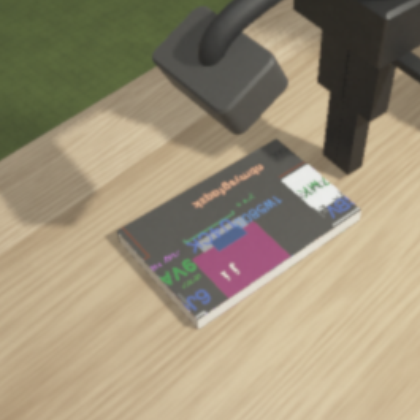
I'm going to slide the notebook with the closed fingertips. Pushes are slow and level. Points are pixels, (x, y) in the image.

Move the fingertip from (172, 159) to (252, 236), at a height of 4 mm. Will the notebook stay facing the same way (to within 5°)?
Yes
